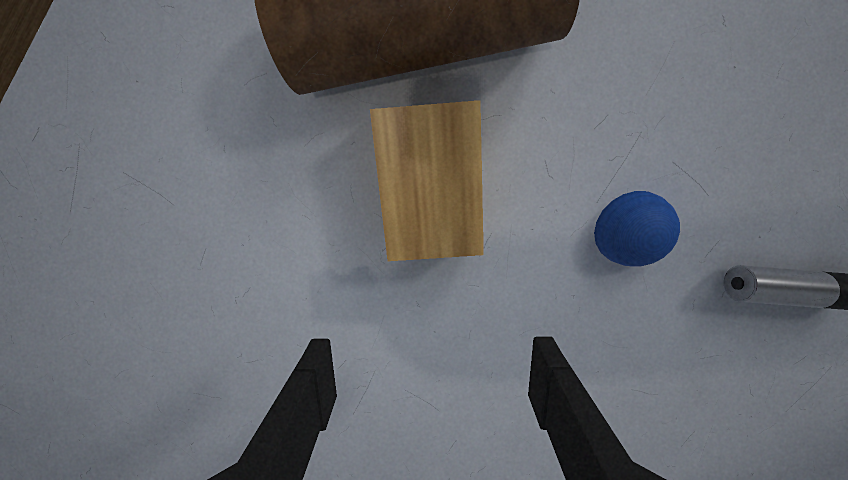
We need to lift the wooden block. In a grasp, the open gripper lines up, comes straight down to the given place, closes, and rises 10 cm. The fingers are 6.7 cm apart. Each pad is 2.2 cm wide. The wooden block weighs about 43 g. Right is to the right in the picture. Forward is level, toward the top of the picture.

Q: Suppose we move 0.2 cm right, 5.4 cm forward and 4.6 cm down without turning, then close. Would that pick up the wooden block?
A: Yes.

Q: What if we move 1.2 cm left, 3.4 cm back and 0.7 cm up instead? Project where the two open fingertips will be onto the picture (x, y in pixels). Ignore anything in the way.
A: (302, 460) and (490, 459)

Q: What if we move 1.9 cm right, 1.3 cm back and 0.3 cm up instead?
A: (388, 407) and (584, 406)
